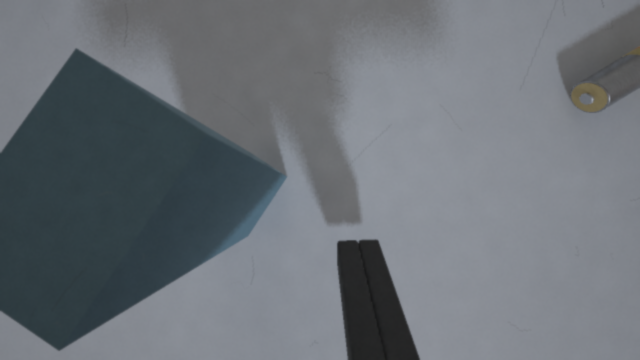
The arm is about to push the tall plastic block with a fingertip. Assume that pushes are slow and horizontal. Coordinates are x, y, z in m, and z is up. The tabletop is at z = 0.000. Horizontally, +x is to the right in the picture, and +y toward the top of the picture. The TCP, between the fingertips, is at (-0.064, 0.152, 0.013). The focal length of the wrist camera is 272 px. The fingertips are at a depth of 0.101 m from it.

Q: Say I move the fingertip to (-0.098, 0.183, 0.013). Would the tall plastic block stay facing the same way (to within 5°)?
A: No.
